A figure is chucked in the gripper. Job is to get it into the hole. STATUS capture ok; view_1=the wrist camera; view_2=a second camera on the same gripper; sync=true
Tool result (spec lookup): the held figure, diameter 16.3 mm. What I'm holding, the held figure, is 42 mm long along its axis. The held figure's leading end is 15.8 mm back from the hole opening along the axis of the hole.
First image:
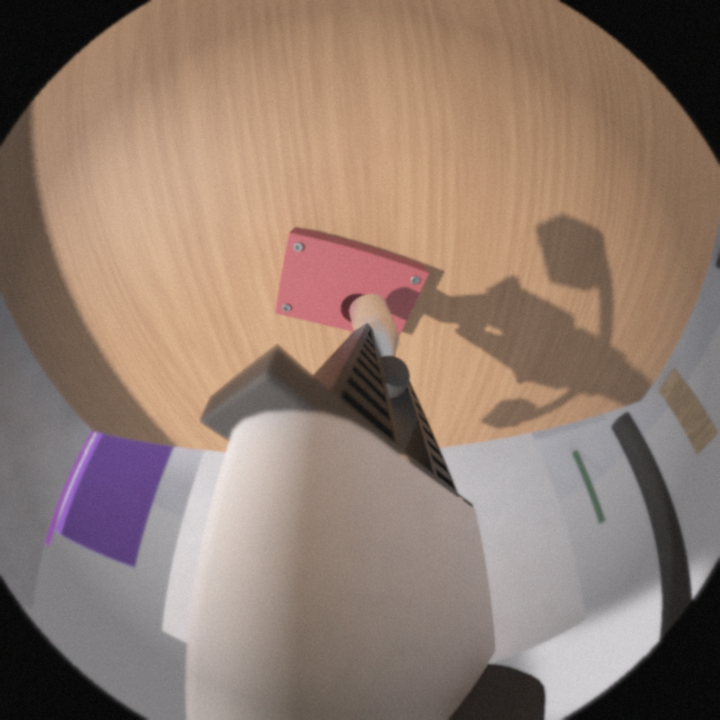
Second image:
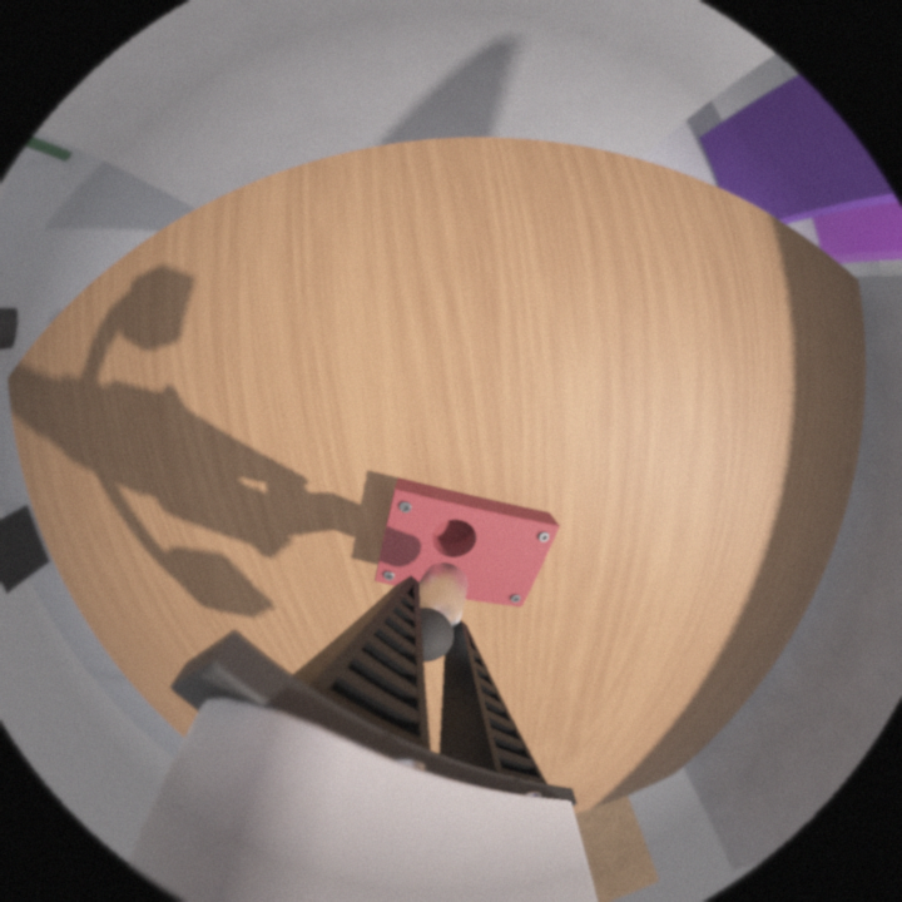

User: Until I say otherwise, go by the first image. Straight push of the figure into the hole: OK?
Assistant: No. Tilt the figure's rear end 9° left and 15° towards the camera, pivoting on its leading end. Shift the figure 5.0 mm left and 8.7 mm away from the camera. Then push it straight in.
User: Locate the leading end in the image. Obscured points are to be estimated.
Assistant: [368, 308]
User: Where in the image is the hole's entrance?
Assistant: [357, 308]
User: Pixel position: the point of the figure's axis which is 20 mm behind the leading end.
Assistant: [379, 344]
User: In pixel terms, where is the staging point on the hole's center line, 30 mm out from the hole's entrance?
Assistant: [358, 345]
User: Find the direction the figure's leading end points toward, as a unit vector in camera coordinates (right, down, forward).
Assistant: [-0.17, -0.81, 0.57]
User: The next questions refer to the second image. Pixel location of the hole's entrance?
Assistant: [454, 539]
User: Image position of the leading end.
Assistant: [444, 583]
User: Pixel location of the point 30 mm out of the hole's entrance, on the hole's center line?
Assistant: [460, 587]
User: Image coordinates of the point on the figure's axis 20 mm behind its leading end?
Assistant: [434, 609]
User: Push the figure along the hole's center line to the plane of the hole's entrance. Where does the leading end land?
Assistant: [443, 559]
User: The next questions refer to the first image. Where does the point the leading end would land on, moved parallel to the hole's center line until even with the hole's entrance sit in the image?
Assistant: [366, 292]
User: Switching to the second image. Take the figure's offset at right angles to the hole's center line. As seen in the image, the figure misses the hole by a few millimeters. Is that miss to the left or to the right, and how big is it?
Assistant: To the left, 4.8 mm
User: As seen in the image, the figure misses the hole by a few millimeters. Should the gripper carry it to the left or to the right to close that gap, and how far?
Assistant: To the right, 4.8 mm
